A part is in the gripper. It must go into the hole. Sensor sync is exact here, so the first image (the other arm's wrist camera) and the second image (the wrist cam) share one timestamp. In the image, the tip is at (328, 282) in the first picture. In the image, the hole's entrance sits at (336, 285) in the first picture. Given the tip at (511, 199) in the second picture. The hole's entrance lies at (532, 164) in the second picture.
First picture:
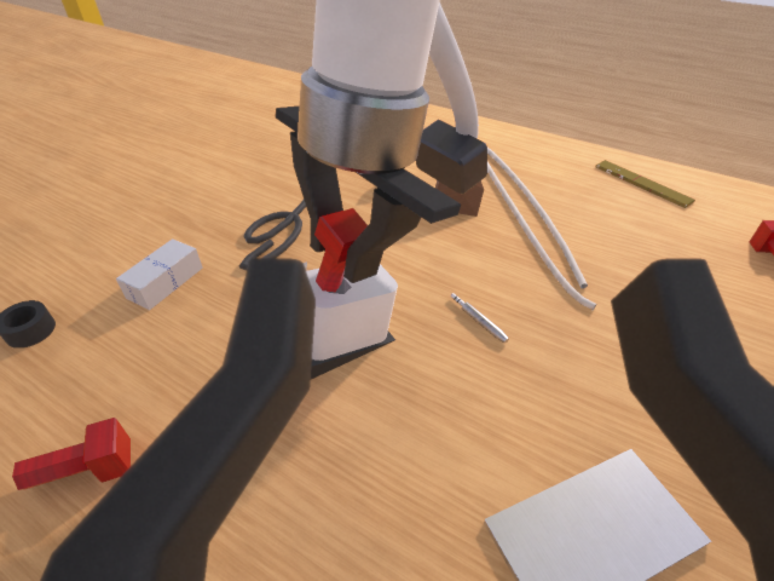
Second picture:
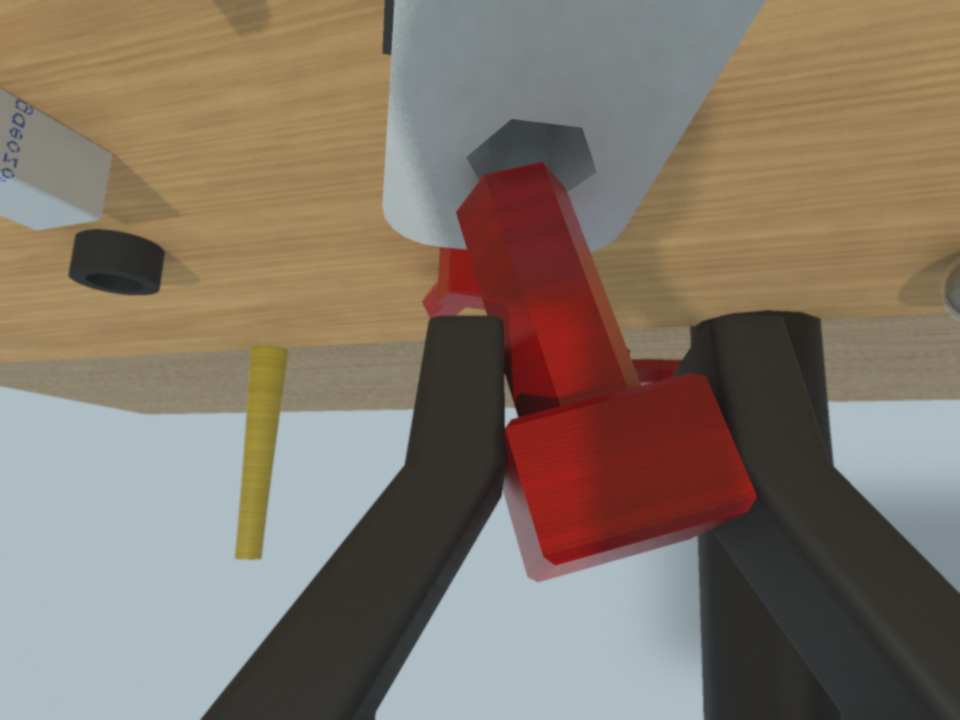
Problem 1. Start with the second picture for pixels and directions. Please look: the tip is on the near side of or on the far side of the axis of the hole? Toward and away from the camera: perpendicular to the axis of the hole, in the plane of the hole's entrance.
Far side
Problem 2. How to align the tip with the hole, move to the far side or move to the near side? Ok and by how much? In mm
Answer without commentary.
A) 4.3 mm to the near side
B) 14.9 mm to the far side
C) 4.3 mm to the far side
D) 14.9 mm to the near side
A
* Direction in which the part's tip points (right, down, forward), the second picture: [-0.26, -0.89, 0.37]
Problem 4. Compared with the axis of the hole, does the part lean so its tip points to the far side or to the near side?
Near side
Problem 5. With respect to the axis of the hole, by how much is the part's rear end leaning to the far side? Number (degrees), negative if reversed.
3
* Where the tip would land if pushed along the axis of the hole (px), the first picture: (328, 285)
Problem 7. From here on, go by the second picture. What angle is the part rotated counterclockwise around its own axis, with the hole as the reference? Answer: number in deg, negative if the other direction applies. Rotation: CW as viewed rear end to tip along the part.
10
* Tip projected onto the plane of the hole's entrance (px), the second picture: (510, 186)
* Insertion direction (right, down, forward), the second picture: [0.00, -0.91, 0.41]
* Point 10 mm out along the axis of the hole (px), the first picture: (338, 272)
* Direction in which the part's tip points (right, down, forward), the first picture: [-0.31, 0.61, 0.73]
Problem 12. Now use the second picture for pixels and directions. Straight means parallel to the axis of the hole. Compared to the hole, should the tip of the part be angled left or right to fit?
Right.
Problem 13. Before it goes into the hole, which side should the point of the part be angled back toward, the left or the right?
It should be angled back toward the right.
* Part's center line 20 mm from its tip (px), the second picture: (555, 328)
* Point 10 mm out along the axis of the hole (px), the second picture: (534, 228)
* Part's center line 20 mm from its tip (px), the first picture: (336, 260)
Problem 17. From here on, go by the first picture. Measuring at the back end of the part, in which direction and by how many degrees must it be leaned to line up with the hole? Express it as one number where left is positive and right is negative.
+9°
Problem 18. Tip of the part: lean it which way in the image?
Right
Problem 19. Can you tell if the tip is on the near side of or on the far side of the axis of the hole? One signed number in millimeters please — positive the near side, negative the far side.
0.9
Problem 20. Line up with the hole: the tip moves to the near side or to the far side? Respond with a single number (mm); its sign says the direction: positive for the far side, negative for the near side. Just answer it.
0.9
